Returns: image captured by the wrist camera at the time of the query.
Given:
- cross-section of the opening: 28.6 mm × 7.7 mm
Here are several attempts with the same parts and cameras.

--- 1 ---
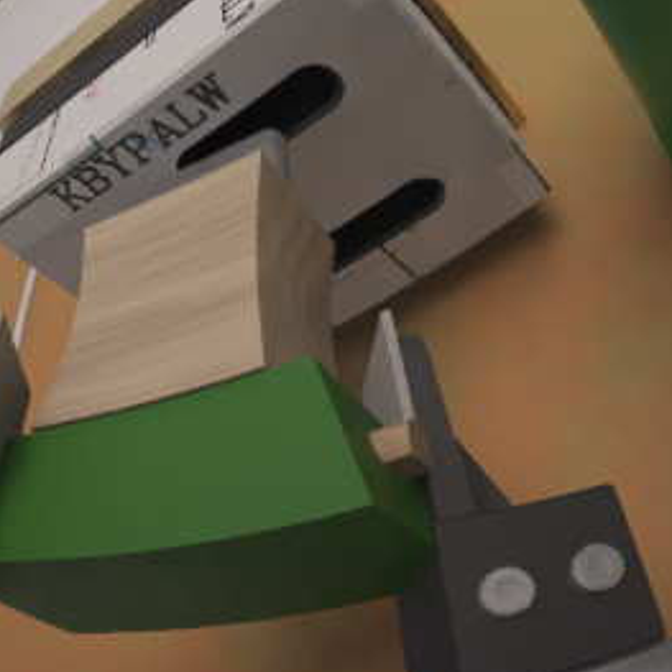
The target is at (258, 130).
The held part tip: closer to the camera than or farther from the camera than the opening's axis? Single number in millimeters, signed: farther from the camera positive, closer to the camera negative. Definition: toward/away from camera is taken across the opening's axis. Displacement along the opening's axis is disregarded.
6.1
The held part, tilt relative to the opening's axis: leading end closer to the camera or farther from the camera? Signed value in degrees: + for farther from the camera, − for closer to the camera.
1
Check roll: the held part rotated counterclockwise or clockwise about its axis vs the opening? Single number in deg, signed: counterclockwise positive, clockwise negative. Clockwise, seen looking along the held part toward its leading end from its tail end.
-9
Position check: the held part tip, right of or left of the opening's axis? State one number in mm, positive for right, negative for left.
-7.1

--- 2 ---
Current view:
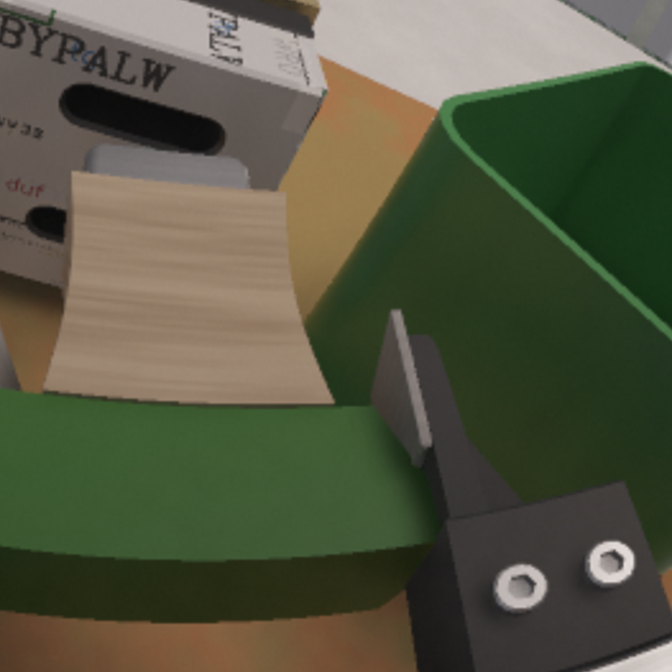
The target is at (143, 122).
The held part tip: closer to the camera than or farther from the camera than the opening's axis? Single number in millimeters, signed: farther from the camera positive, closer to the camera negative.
-3.4
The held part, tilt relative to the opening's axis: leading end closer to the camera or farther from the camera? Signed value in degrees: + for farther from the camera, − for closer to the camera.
-1
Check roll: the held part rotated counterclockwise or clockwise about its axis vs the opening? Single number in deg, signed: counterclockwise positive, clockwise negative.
9
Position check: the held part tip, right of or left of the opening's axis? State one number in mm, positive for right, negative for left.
4.4

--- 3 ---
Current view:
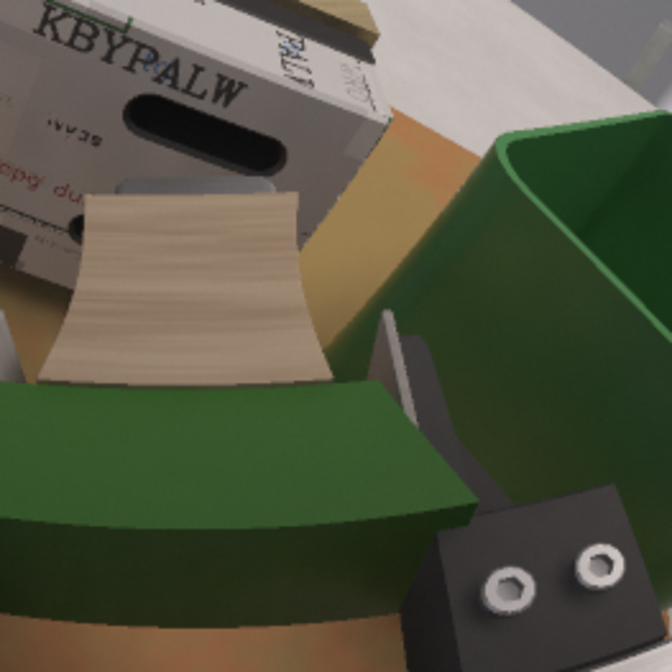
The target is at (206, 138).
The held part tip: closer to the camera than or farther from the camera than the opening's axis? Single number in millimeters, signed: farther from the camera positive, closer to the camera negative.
1.2
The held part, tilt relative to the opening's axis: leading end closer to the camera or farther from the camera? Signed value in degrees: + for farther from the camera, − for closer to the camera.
6
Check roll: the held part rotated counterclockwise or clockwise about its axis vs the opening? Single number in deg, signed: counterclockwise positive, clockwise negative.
26
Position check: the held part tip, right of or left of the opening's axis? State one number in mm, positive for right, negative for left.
-1.7

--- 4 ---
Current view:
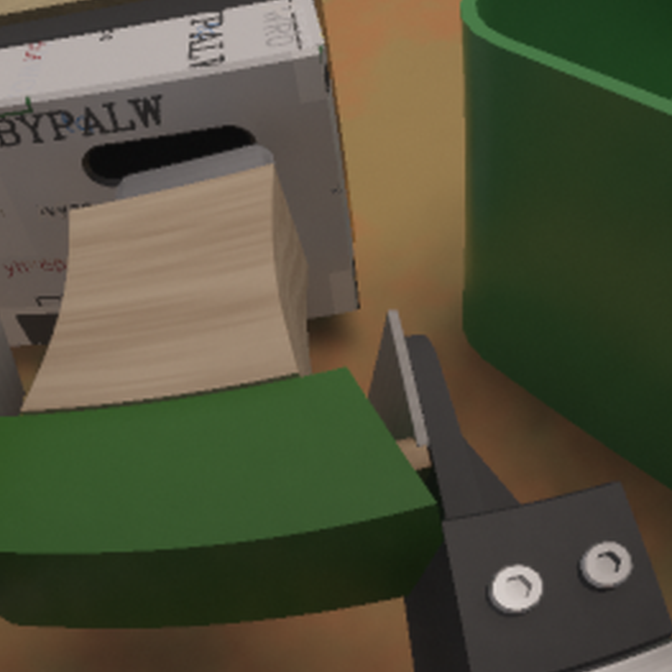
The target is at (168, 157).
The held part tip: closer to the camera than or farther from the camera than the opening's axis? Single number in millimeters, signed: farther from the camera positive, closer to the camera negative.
-4.0
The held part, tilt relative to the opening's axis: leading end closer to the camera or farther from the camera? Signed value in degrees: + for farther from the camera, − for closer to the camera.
2
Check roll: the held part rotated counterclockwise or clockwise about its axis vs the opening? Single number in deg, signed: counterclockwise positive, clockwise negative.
6
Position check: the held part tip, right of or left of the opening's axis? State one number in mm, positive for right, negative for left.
4.4

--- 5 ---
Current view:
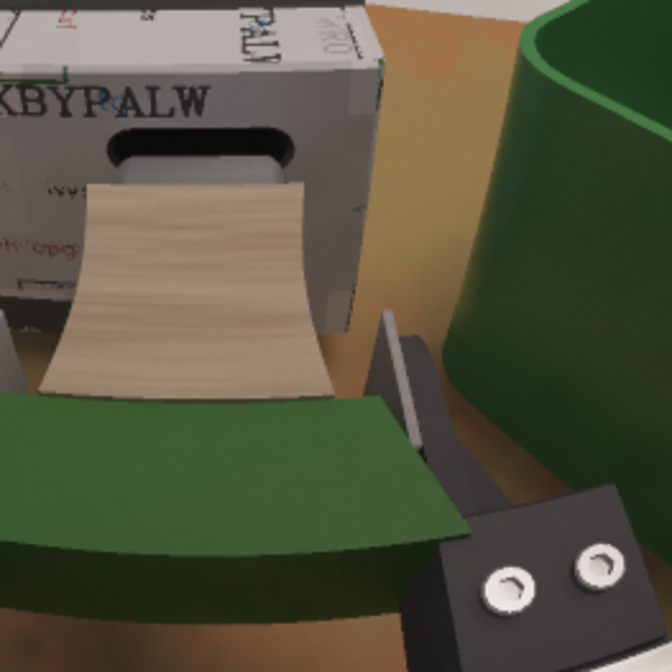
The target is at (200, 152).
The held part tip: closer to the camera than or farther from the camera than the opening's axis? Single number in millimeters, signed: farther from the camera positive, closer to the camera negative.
0.0
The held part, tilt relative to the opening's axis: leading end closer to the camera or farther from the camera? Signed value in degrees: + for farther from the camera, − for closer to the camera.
0
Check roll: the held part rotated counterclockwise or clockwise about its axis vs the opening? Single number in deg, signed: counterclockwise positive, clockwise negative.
0
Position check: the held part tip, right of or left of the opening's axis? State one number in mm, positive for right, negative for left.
0.0

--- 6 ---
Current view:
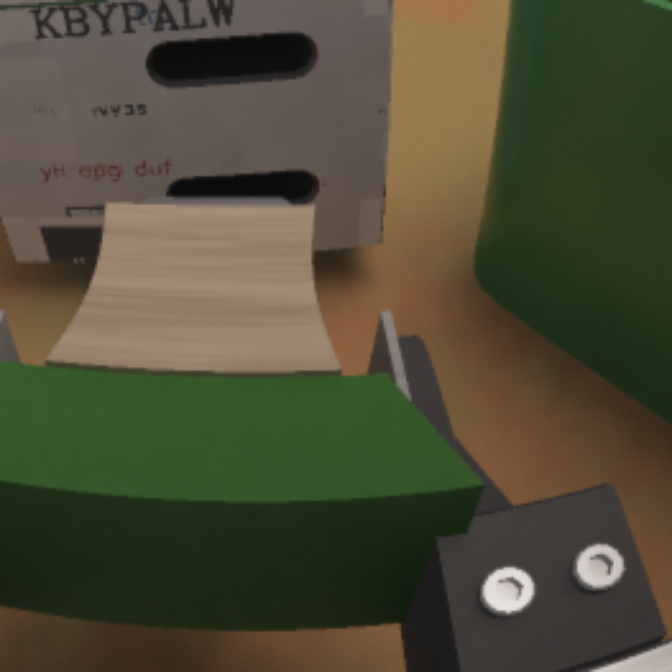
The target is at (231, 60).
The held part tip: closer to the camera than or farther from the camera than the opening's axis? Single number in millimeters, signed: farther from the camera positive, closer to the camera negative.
15.8
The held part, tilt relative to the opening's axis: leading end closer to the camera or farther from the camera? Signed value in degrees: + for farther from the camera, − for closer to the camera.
12
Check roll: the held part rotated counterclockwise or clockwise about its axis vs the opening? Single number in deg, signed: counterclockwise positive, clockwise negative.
-4
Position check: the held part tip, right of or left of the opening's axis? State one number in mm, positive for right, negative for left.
-3.0

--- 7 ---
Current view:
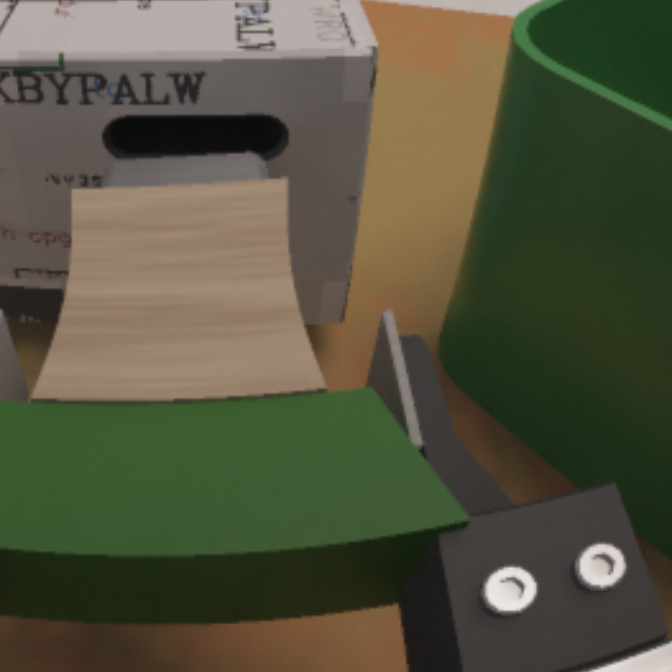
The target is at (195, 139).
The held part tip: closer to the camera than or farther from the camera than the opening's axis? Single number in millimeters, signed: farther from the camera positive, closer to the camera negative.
1.3
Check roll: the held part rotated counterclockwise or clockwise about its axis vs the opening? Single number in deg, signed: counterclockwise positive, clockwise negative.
2
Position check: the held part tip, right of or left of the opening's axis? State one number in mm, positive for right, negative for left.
-1.5

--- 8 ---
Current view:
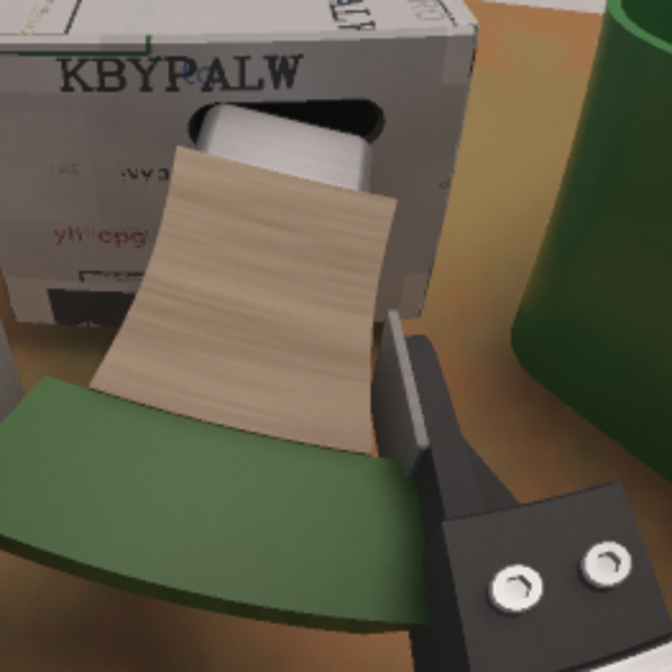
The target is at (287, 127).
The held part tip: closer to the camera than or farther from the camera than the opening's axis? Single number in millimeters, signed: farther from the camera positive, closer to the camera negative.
-1.2
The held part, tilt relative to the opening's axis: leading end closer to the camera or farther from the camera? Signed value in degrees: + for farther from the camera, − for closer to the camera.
-10
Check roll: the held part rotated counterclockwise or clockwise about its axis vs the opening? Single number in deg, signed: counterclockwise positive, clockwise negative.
-11
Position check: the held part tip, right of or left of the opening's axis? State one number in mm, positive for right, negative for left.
0.3
